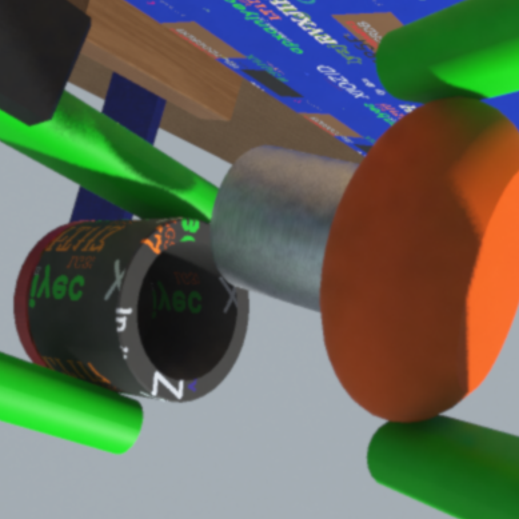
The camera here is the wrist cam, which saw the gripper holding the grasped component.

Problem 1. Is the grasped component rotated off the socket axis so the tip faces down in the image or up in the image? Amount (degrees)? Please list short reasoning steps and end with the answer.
Tip at (251, 216)
50 mm back along its center line: (491, 279)
If it were straight, that would be at (487, 209)
The difference has a component of 67.7 px down in the image
At about 6.0 px/mm, that's 67.7 / 6.0 = 11.3 mm
Its back end leans asin(11.3 / 50) = 13° that way, so its tip points up in the image
Final answer: Up, 13 deg
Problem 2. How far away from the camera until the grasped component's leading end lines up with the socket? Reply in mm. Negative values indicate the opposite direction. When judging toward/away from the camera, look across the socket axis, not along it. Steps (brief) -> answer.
Tip at (251, 216), socket at (190, 310)
Gap along the axis ≈ 14.7 mm
Pushed straight in, it lands at (198, 217)
Its miss has a component of 6.2 px away from the camera
Scale that way ≈ 3.36 px/mm
Offset = 6.2 / 3.36 = 1.8 mm
Final answer: -1.8
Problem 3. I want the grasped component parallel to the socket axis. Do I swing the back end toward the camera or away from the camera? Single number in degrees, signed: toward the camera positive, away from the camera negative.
8
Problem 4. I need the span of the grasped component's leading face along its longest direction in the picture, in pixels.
137 px
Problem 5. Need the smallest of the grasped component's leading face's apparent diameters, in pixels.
73 px
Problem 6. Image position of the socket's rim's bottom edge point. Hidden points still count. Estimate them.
(189, 380)
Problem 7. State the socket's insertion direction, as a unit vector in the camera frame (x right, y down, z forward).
[-0.82, -0.05, 0.57]
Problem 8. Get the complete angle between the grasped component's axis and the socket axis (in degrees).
15 deg
